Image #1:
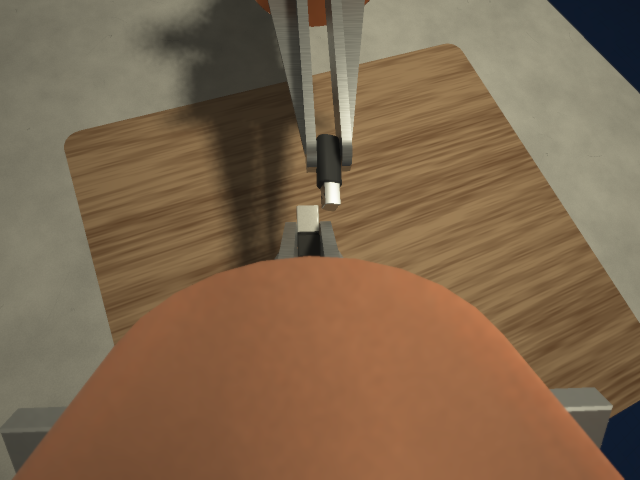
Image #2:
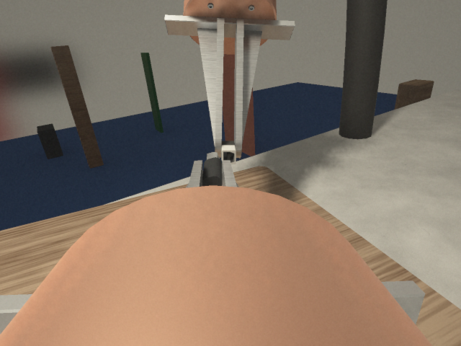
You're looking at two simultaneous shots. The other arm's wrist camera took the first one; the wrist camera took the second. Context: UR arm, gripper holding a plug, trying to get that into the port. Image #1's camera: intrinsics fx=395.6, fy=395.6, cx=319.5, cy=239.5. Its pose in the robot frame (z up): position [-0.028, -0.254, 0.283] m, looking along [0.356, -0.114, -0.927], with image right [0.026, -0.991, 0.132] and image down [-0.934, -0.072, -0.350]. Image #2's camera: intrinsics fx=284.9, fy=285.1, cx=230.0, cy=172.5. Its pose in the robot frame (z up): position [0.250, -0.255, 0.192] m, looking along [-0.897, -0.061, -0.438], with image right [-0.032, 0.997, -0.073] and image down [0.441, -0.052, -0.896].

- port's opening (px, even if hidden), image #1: (307,209)
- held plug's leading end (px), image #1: (330,207)
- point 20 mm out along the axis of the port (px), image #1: (305,172)
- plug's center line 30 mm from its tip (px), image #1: (327,155)
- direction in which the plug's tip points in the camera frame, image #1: [0.03, 0.92, -0.39]
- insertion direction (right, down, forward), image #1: [0.05, 0.95, -0.30]
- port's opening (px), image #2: (228,157)
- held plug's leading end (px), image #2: (213,156)
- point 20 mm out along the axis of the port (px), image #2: (230,167)
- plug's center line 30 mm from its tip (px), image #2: (212,176)
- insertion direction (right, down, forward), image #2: [-0.05, -0.39, 0.92]
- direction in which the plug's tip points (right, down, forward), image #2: [-0.03, -0.47, 0.88]
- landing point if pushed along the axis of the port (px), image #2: (213,156)
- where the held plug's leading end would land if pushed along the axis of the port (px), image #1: (330,208)

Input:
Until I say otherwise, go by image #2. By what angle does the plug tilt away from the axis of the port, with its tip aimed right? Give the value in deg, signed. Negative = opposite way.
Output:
2

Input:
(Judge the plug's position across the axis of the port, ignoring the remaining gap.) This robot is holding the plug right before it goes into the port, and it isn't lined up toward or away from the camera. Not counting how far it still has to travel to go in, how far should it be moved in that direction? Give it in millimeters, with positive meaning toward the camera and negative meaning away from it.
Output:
-1 mm

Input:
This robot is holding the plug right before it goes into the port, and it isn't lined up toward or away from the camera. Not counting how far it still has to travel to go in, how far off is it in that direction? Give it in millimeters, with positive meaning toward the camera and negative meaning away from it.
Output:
+1 mm

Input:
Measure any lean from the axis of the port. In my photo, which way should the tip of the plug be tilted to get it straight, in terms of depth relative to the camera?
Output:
Away from the camera

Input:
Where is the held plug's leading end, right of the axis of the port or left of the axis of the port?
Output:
left

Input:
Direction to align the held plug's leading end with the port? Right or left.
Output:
right

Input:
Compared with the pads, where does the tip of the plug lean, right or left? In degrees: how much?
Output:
right, 2°

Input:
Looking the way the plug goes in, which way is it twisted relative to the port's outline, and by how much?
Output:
Counterclockwise, 18°

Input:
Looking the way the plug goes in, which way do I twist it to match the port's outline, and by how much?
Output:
Clockwise, 18°

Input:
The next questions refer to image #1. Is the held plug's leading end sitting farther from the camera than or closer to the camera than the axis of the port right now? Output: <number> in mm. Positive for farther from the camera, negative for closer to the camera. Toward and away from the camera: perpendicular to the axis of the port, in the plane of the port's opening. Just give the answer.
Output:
0
